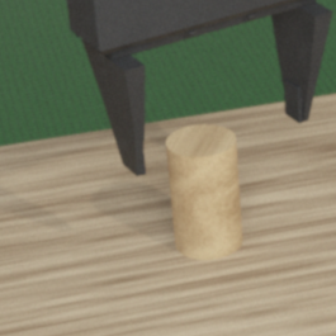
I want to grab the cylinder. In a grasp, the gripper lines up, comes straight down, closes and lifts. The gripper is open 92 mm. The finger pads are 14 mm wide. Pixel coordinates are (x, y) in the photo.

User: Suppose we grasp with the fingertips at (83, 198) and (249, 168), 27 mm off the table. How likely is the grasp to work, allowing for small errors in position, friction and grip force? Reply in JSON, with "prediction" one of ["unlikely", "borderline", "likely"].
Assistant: {"prediction": "borderline"}
